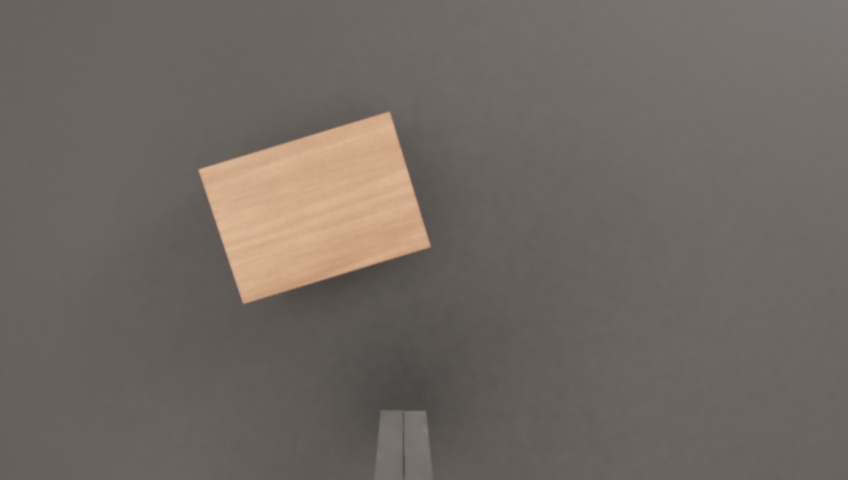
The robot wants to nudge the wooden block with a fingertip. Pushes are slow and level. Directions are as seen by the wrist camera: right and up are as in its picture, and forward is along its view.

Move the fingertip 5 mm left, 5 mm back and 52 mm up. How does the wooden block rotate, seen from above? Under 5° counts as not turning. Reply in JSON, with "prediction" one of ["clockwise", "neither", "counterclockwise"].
{"prediction": "counterclockwise"}

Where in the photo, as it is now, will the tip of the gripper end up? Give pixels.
(375, 203)
